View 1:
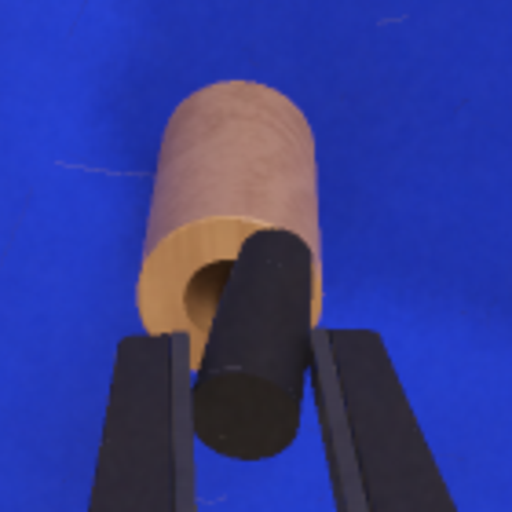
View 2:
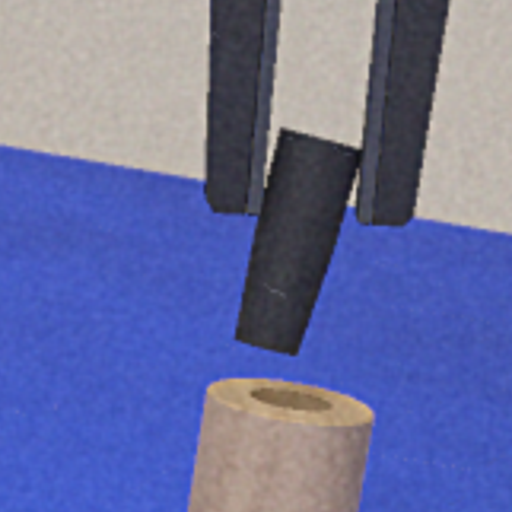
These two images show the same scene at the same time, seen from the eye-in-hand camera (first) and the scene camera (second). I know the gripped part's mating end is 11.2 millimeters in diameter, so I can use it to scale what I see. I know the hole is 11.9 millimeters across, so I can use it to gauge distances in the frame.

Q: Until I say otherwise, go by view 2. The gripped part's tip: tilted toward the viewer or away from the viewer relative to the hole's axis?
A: Toward
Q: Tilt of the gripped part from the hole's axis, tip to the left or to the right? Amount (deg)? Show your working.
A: Tip at [265, 347]
20 mm back along its center line: [303, 205]
If it were straight, that would be at [288, 204]
The difference has a component of 14.9 px to the right
At about 7.38 px/mm, that's 14.9 / 7.38 = 2.0 mm
Its rear end leans asin(2.0 / 20) = 6° that way, so its tip points to the left
So: 6° left
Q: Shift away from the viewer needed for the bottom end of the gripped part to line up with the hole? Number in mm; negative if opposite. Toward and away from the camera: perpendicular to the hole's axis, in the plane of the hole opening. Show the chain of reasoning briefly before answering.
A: View 2: tip at [265, 347], hole at [291, 399]
View 1: tip at [276, 258], hole at [229, 300]
Let g be the gap along the axis, d the offset away from view 2's camera, and s the offset to the right in view 2
s ≈ -4.7 mm
In view 2 it looks 6.5 mm out along the axis: 0.98 g + 0.22 d = 6.5
In view 1 it looks -5.3 mm out along the axis: 0.49 g + 0.87 d - 0.05 s = -5.3
Solving: g = 9.2 mm, d = -11.6 mm
So: +11.6
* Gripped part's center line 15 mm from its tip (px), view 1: [260, 334]
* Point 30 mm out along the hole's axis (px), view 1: [222, 430]
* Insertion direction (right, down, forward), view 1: [0.03, -0.46, 0.89]
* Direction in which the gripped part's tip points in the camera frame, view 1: [0.14, -0.57, 0.81]
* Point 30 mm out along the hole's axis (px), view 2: [325, 192]
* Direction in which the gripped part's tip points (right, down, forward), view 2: [-0.26, 0.96, 0.06]
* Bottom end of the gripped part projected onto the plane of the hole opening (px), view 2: [255, 412]
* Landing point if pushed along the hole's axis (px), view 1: [276, 225]
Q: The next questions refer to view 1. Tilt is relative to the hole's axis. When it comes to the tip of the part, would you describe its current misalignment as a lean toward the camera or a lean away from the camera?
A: Toward
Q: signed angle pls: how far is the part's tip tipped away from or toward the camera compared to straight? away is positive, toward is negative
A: -7°
